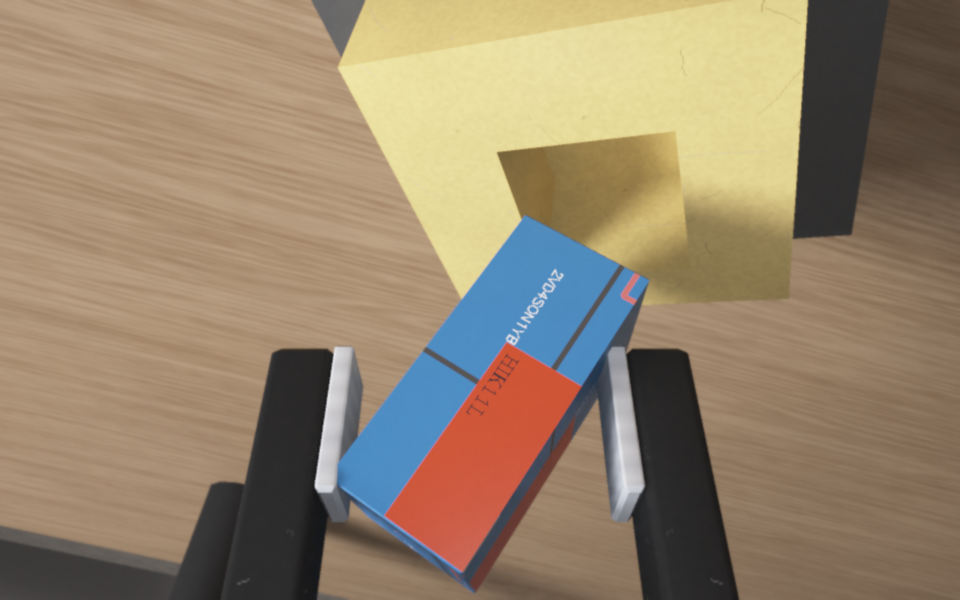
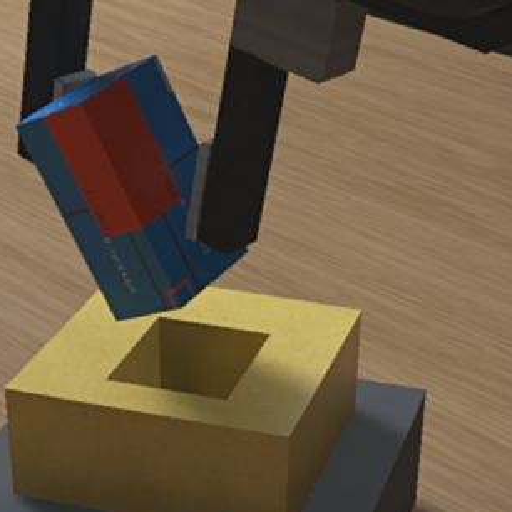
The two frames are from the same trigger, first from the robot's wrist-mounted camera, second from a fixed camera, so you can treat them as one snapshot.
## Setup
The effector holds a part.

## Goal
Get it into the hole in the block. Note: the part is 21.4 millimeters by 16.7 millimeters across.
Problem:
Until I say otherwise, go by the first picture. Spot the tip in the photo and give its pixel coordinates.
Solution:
[580, 288]
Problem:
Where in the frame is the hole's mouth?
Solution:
[600, 214]
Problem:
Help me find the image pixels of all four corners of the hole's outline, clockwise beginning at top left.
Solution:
[496, 151], [675, 130], [690, 269], [543, 277]
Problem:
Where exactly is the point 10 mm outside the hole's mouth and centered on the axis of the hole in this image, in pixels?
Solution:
[595, 271]
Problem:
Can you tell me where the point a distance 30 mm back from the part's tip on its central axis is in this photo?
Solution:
[448, 481]
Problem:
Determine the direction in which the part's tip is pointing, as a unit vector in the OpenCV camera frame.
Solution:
[0.56, -0.75, 0.35]
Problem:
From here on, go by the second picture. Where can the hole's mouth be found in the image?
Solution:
[191, 356]
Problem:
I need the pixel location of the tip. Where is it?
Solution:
[183, 287]
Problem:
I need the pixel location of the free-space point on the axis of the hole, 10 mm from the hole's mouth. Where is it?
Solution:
[190, 306]
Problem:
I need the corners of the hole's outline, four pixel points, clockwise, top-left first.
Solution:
[158, 316], [271, 334], [226, 400], [105, 379]
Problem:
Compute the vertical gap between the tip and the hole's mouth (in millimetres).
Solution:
13 mm
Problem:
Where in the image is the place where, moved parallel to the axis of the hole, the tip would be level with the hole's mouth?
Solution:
[183, 353]
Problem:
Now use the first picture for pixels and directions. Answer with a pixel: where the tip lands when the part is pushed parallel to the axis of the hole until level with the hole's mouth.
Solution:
[587, 212]
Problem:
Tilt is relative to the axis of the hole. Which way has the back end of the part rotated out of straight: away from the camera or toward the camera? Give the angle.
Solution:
Away from the camera, 7°
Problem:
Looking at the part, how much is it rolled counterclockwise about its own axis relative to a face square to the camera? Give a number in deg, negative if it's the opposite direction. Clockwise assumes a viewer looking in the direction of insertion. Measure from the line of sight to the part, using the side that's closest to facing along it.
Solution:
12
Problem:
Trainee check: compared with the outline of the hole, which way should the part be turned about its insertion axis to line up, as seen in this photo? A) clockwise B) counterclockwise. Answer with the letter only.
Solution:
B
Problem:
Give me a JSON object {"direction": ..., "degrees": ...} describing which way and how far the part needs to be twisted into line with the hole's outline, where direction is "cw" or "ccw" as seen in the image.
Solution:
{"direction": "ccw", "degrees": 17}
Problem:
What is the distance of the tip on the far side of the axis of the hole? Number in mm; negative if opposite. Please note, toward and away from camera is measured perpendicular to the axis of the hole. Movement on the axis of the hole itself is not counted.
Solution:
0
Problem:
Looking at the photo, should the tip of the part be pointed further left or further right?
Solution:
It should be pointed further left.
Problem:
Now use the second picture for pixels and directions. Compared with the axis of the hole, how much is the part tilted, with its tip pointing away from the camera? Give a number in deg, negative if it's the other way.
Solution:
-9
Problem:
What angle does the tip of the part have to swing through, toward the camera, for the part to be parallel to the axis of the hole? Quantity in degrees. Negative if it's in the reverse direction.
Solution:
-9
